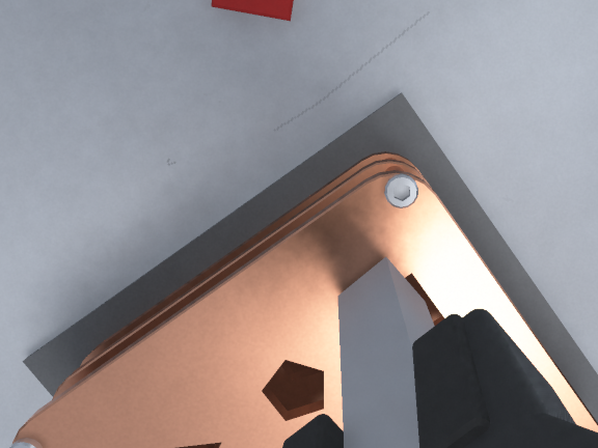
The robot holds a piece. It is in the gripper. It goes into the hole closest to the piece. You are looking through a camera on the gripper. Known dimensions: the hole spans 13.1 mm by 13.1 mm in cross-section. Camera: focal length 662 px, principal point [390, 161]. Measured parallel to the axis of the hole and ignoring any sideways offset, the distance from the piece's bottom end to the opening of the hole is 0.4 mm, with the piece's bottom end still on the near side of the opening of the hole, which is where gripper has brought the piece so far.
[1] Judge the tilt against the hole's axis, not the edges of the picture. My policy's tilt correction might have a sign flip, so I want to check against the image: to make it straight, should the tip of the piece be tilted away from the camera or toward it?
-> The tip should be tilted away from the camera.

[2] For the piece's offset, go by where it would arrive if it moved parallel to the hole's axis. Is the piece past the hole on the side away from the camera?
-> No

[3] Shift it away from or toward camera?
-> Away

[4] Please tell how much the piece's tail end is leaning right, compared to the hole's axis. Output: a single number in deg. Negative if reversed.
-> 1

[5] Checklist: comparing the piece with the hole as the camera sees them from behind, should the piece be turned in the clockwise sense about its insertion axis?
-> Yes

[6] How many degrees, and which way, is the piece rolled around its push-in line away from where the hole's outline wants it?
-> 4° counterclockwise.
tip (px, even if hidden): [381, 297]
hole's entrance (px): [404, 315]
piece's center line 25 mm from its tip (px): [393, 350]
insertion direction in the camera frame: [-0.06, -0.13, 0.99]
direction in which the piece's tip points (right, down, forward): [-0.09, -0.17, 0.98]
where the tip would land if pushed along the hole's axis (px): [381, 296]
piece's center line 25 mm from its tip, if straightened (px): [388, 345]
